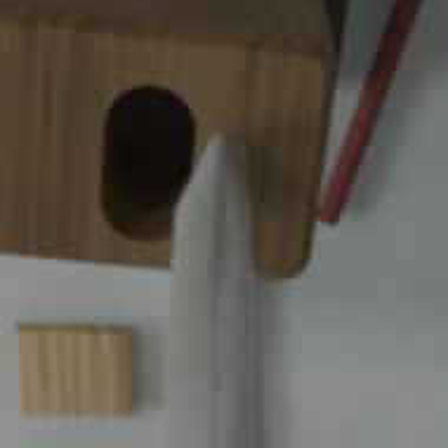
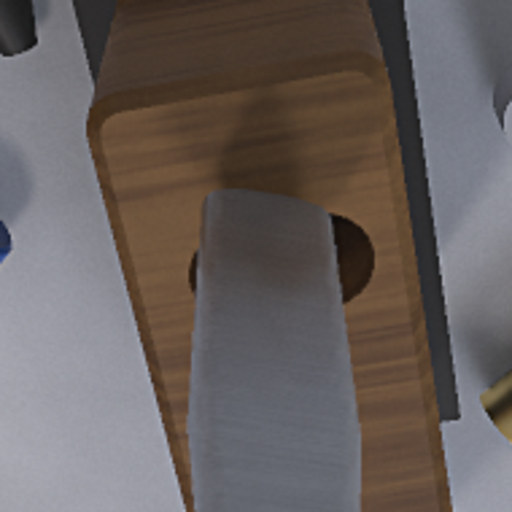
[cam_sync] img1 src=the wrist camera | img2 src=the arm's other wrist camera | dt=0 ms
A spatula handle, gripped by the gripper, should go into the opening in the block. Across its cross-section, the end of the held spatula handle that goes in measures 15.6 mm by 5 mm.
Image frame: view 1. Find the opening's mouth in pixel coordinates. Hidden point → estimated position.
(147,166)
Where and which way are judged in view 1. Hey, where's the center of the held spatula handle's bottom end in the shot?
(210,171)
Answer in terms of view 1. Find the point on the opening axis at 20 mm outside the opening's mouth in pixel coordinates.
(138,224)
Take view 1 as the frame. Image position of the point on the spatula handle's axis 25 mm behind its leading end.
(209,247)
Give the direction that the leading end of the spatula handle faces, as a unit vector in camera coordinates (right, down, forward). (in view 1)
[-0.05, -0.53, 0.85]
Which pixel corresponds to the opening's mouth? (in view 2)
(281,268)
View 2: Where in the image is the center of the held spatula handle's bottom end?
(266,204)
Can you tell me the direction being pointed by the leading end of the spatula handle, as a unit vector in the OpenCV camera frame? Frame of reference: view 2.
[-0.05, -0.53, 0.85]
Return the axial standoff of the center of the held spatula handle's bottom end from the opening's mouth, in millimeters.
0.2
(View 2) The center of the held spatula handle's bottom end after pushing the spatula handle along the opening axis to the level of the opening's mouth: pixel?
(266,204)
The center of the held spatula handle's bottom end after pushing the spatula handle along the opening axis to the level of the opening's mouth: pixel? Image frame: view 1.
(210,170)
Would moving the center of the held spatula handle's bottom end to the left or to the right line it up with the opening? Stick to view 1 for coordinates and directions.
left
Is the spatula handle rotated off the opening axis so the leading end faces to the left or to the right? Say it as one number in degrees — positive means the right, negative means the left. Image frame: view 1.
-1
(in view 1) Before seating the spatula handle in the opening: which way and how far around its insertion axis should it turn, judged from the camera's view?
counterclockwise 21°
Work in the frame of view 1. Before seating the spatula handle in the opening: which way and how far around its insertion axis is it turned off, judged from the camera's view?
clockwise 21°
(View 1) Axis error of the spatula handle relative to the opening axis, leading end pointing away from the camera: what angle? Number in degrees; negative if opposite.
0
